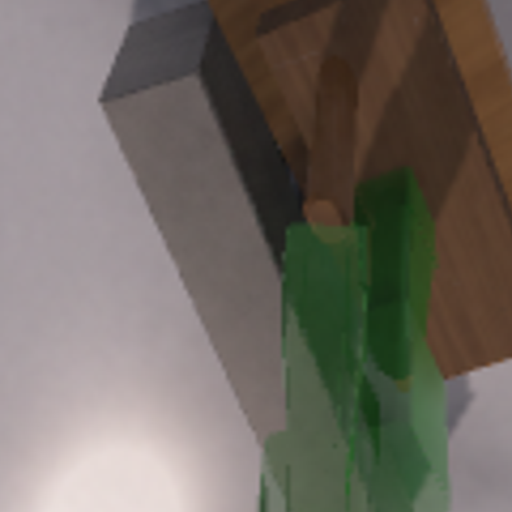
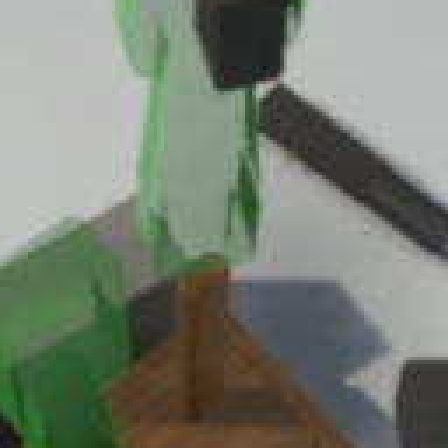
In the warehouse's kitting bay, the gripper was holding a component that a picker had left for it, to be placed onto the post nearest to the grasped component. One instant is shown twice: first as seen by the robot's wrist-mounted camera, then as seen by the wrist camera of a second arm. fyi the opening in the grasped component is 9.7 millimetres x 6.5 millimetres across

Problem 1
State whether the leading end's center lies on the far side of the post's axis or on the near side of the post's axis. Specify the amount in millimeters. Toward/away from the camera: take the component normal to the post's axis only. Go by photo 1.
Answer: Far side, 1.4 mm
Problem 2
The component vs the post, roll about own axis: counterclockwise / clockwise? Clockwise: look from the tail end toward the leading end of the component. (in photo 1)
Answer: Clockwise
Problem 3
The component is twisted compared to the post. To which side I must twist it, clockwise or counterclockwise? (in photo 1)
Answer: Counterclockwise
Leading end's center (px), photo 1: (327, 269)
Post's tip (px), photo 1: (326, 221)
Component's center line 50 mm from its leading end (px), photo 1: (316, 499)
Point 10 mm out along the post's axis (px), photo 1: (323, 255)
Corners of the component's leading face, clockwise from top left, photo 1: (286, 223), (368, 224), (365, 313), (288, 312)
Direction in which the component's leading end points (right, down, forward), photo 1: [0.03, -0.67, 0.74]
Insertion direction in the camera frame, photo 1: [0.05, -0.67, 0.74]
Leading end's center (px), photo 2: (196, 239)
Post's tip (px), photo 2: (203, 271)
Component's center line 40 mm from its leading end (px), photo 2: (203, 75)
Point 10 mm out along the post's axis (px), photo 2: (204, 238)
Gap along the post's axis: 11.4 mm
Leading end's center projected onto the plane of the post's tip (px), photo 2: (195, 277)
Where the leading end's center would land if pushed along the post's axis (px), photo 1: (330, 229)
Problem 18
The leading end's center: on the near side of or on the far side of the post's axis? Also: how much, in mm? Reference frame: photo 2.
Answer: Near side, 0.9 mm
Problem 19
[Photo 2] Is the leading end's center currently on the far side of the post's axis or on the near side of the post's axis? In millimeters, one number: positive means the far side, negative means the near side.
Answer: -0.9
